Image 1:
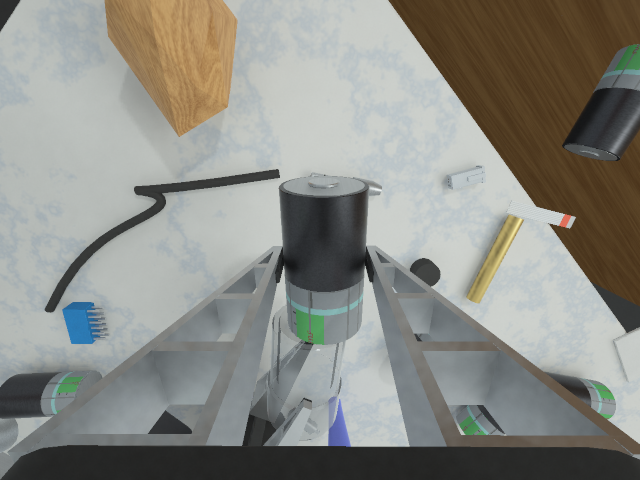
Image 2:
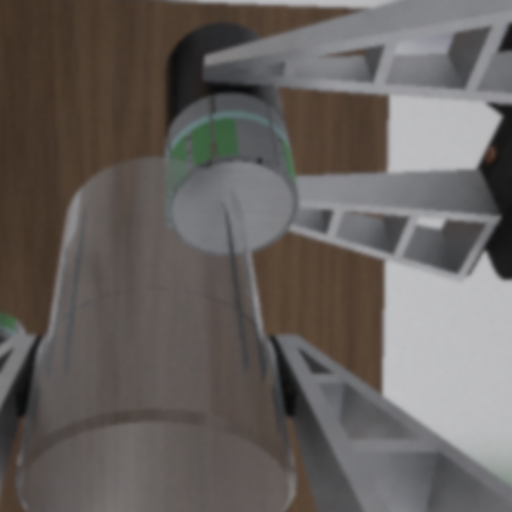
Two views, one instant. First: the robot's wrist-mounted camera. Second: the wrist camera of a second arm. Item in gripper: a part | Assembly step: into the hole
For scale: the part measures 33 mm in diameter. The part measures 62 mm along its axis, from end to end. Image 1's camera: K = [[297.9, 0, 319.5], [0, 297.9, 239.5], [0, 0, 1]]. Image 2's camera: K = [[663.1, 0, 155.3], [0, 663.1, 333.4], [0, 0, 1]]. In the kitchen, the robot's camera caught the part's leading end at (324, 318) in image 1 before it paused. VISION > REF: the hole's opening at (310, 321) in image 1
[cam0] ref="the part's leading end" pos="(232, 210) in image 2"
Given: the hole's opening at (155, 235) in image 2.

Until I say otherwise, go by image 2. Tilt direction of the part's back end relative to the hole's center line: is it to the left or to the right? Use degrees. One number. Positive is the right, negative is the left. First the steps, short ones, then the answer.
Tip at (232, 210)
50 mm back along its center line: (220, 95)
If it were straight, that would be at (218, 111)
The difference has a component of 2.4 px to the right
At about 3.39 px/mm, that's 2.4 / 3.39 = 0.7 mm
Its back end leans asin(0.7 / 50) = 1° that way, so its tip points to the left
Answer: 1
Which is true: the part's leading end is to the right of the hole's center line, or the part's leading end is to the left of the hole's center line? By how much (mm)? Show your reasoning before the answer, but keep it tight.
Tip at (232, 210), hole at (155, 235)
Gap along the axis ≈ 17.9 mm
Pushed straight in, it lands at (238, 257)
Its miss has a component of 80.8 px to the right
Scale that way ≈ 4.44 px/mm
Offset = 80.8 / 4.44 = 18.2 mm
Answer: 18.2 mm right
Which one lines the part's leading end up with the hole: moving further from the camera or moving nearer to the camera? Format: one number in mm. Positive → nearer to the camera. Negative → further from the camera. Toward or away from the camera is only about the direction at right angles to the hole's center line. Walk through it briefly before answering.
Image 2: tip at (232, 210), hole at (155, 235)
Image 1: tip at (324, 318), hole at (310, 321)
Let g be the gap along the axis, d the offset away from image 2's camera, and s the offset to the right in image 2
s ≈ 18.2 mm
In image 2 it looks 6.1 mm out along the axis: 0.62 g - 0.78 d + 0.08 s = 6.1
In image 1 it looks 6.3 mm across the axis (right is positive): 1.0 d - 0.1 s = 6.3
Solving: g = 17.7 mm, d = 8.1 mm
Answer: 8.1
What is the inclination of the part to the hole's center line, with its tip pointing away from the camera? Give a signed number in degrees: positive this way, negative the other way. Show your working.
Tip at (232, 210)
50 mm back along its center line: (220, 95)
If it were straight, that would be at (218, 111)
The difference has a component of 15.8 px nearer to the camera
At about 3.15 px/mm, that's 15.8 / 3.15 = 5.0 mm
Its back end leans asin(5.0 / 50) = 6° that way, so its tip points further from the camera
Answer: 6
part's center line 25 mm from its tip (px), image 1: (324, 270)
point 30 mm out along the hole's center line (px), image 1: (315, 272)
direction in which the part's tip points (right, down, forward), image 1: [0.01, 0.91, 0.41]
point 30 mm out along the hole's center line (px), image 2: (155, 161)
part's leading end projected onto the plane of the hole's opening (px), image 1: (321, 349)
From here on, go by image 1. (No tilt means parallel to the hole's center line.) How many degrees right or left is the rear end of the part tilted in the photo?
6° left.
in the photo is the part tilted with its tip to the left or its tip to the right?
right
